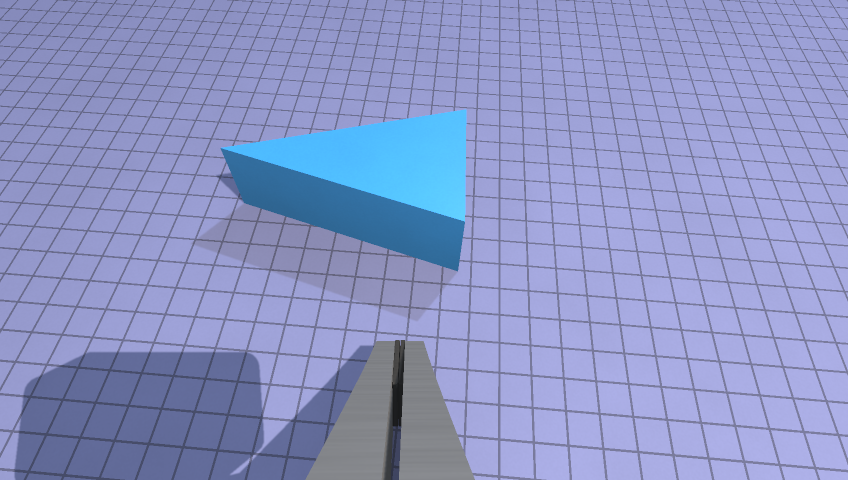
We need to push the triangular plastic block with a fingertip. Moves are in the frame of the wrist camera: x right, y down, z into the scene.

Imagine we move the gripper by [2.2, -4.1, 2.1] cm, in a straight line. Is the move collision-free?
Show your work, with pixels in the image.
Path of the gripper's tip: [400, 359] to [468, 225]
Height above the table: 1.2 cm to 1.8 cm
After 3.9 cm, a finger hits the triangular plastic block at [463, 235].
Answer: No.
